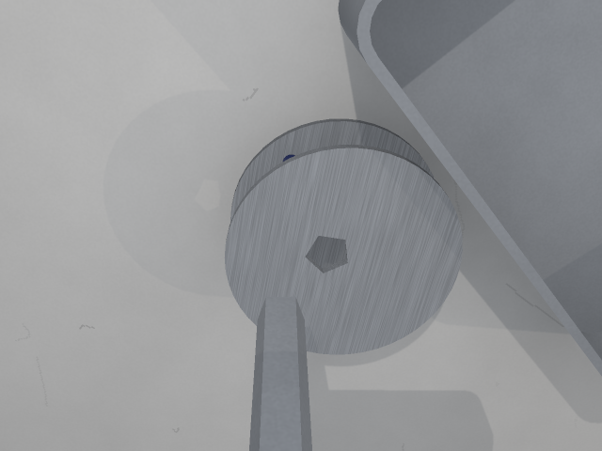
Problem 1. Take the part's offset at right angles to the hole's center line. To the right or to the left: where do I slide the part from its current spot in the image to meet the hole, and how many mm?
To the right, 12.3 mm
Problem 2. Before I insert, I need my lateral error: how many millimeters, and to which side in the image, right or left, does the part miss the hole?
12.3 mm, left
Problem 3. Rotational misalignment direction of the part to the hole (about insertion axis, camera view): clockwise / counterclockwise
counterclockwise
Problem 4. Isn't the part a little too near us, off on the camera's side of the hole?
Yes
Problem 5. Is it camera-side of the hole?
Yes.
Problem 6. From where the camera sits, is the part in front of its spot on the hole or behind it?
in front
